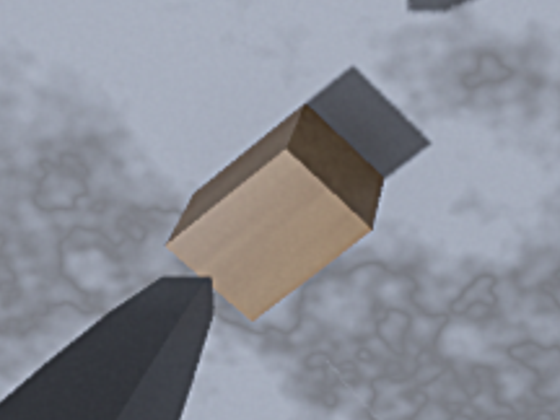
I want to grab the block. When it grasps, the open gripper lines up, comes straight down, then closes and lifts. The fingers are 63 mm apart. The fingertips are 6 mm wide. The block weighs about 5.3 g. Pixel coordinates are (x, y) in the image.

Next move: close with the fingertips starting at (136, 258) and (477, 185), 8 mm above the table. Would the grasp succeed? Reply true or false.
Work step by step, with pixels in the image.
Way in: clear.
The fingers overlap it by 7 mm from their tips.
Width at the pads: 33 mm
Once gripped, the pads press on it about 15° from head-on.
Weight: about 5.3 g
Center of mass: (279, 210), 3 mm horizontally from the middle of where it's gripped
The pads can hold that.
Answer: true
